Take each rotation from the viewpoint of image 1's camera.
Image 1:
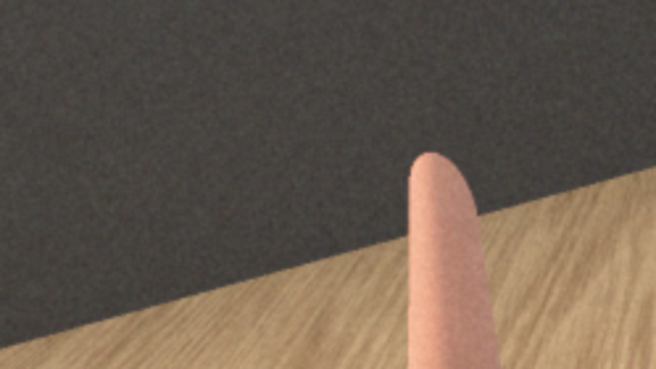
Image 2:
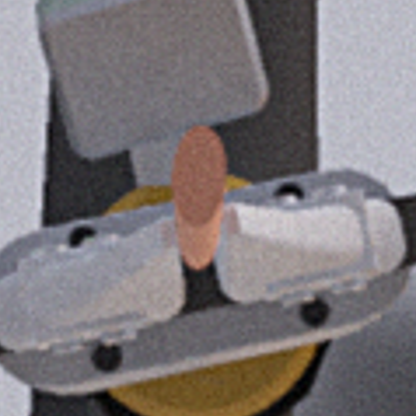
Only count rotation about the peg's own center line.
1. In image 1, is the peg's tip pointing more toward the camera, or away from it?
away
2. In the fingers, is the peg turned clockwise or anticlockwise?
anticlockwise
